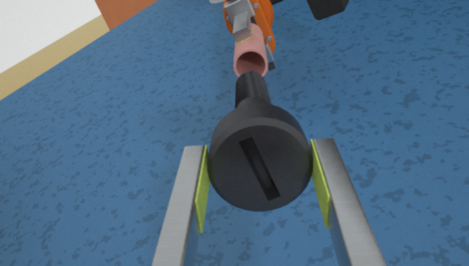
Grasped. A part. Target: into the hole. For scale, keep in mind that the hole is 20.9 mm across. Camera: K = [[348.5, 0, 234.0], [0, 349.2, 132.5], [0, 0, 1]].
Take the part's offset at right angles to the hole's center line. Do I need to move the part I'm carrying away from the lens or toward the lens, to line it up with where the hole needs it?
I need to move it toward the lens.

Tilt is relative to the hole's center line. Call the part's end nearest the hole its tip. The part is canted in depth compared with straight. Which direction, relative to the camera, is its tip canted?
Away from the camera

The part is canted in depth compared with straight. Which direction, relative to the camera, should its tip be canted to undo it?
Toward the camera

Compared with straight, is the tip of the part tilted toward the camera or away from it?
The tip is tilted 7° away from the camera.
